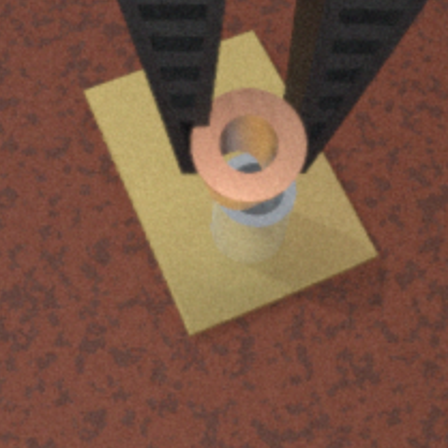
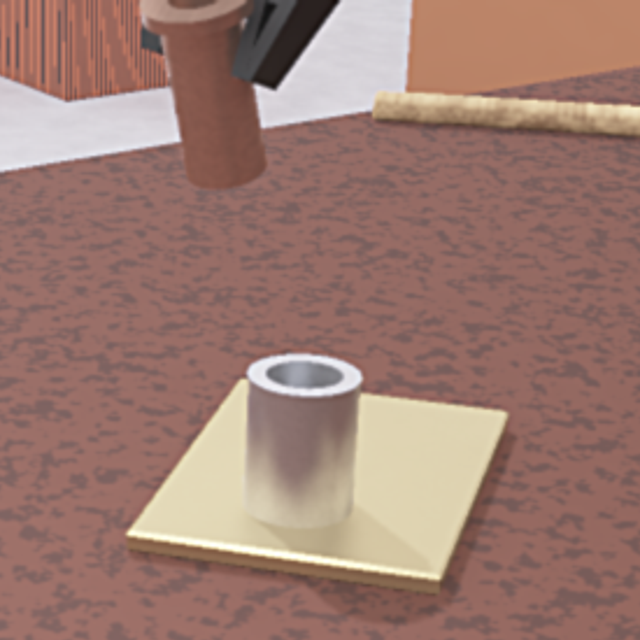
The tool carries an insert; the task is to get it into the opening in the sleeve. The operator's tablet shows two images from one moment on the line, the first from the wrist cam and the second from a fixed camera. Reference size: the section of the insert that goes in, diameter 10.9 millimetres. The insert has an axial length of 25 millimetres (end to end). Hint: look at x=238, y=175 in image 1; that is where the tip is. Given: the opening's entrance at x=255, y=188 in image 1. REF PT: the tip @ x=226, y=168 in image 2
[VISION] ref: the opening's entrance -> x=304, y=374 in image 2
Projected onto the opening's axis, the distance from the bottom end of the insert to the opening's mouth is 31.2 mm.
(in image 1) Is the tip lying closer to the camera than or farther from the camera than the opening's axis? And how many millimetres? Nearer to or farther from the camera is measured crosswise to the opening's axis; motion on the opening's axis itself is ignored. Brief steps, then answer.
Image 1: tip at x=238, y=175, opening at x=255, y=188
Image 2: tip at x=226, y=168, opening at x=304, y=374
Let g be the gap along the axis, d the offset away from image 1's camera, and s the offset to the right in image 1
s ≈ -3.4 mm
In image 1 it looks 1.5 mm out along the axis: 0.43 g + 0.9 d + 0.02 s = 1.5
In image 2 it looks 26.7 mm out along the axis: 0.94 g + 0.25 d - 0.25 s = 26.7
Solving: g = 31.0 mm, d = -13.1 mm
Final answer: Closer, 13.1 mm
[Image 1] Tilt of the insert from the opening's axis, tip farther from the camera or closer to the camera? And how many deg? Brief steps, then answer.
If it were straight, the insert would be seen about 26° from end-on
It's seen about 10° from end-on
Its tail end leans 26 - 10 = 16° closer to the camera, so its tip points farther from the camera
Final answer: Farther, 16°
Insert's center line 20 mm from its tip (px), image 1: x=246, y=151
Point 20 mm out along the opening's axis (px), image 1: x=265, y=139
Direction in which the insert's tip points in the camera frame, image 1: [0.11, 0.18, 0.98]
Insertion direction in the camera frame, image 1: [0.09, 0.46, 0.88]
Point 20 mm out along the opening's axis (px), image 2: x=312, y=238
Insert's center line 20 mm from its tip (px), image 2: x=202, y=31
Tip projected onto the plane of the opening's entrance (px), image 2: x=219, y=387
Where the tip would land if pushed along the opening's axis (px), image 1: x=227, y=247
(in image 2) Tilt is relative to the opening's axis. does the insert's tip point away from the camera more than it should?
yes
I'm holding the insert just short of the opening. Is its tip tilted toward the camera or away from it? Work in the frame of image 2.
Away from the camera.
